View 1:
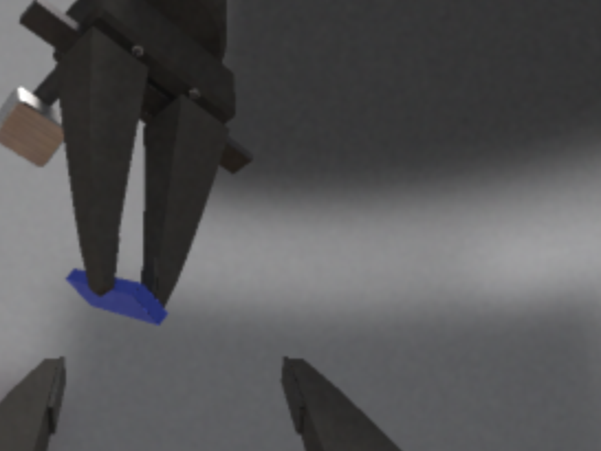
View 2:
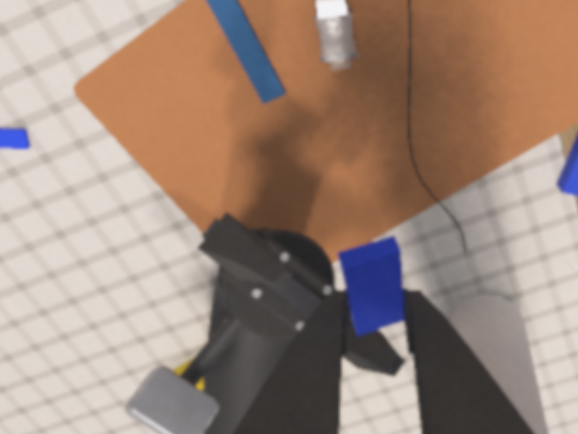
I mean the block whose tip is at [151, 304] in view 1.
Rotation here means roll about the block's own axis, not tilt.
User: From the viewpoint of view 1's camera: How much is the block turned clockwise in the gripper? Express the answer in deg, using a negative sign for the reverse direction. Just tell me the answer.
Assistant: 17

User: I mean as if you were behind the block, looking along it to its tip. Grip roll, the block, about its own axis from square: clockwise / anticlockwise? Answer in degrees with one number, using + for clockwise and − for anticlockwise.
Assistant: -17
